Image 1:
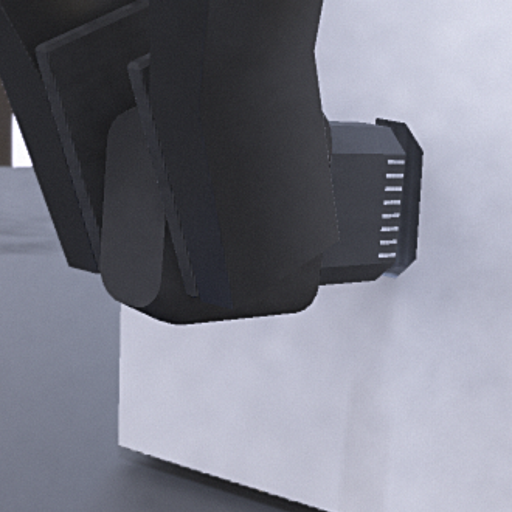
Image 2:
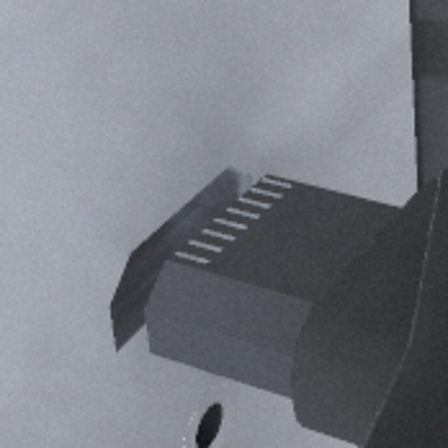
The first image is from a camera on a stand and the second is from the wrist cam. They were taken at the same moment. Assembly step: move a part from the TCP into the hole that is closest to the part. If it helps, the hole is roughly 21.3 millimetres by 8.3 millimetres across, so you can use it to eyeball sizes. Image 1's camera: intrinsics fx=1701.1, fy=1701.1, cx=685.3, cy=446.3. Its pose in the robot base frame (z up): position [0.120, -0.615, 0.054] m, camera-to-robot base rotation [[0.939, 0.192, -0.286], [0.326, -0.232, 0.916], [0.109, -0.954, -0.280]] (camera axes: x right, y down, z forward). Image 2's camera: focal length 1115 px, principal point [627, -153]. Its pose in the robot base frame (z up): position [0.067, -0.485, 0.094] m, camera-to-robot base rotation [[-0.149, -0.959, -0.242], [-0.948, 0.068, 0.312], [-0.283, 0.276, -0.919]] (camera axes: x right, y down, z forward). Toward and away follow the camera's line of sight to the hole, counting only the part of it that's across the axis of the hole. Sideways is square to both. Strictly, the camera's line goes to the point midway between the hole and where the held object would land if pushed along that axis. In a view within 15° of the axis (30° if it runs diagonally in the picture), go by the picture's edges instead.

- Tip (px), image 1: [379, 203]
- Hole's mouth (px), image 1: [395, 200]
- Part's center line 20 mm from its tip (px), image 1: [277, 206]
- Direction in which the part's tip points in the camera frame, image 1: [0.48, -0.14, 0.87]
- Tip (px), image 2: [220, 247]
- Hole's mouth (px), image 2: [187, 242]
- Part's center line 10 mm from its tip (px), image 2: [308, 272]
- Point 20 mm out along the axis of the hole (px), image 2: [371, 283]
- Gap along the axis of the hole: 3.7 mm
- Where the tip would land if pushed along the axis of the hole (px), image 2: [188, 240]
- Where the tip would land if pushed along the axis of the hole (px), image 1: [396, 201]
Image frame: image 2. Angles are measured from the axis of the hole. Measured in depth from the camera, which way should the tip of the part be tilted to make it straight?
Toward the camera
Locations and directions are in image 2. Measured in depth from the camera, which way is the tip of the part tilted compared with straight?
Away from the camera
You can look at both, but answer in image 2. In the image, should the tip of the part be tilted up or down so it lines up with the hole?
down
